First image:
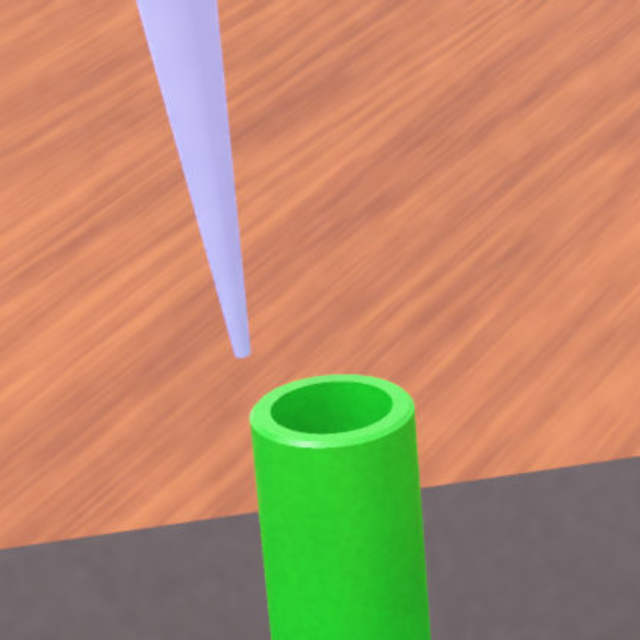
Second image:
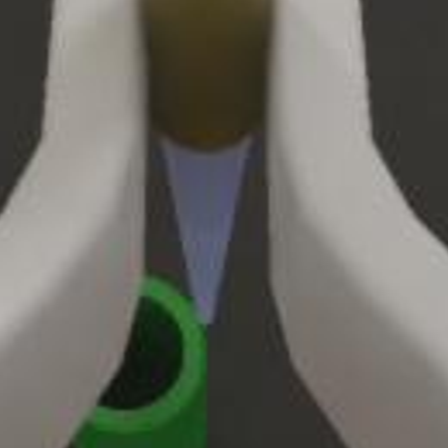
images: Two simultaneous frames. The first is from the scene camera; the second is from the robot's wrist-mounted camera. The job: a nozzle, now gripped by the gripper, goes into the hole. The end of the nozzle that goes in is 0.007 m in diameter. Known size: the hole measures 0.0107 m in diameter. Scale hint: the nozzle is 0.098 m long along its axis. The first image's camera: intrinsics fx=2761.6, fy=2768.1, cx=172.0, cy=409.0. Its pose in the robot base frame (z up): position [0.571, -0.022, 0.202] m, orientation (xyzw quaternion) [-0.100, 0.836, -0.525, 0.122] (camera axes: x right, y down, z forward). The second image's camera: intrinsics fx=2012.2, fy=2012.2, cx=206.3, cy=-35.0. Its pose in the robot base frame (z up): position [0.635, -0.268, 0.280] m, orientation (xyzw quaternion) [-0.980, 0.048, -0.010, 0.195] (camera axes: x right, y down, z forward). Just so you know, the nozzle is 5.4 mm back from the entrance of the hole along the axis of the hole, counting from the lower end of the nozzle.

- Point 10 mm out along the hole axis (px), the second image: [121, 326]
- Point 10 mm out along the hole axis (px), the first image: [322, 300]
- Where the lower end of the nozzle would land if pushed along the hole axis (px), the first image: [248, 409]
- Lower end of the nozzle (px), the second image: [204, 317]
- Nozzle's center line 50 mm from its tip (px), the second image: [206, 25]

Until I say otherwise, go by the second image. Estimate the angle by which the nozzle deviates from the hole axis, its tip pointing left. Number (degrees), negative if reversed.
0

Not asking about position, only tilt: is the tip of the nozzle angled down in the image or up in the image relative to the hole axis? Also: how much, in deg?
Down, 10 deg
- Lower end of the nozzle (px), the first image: [242, 353]
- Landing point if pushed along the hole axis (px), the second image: [204, 330]
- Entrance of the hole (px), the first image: [331, 407]

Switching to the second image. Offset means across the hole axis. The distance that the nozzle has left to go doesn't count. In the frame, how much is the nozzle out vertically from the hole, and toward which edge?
1.8 mm, toward the top edge

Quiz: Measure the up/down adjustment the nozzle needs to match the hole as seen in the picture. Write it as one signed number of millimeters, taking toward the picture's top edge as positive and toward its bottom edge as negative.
-1.8 mm
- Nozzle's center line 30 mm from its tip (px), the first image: [185, 42]
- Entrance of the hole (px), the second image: [125, 350]

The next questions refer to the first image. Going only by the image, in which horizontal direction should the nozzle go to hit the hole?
Rightward

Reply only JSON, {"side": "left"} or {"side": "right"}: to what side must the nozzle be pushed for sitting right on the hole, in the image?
{"side": "right"}
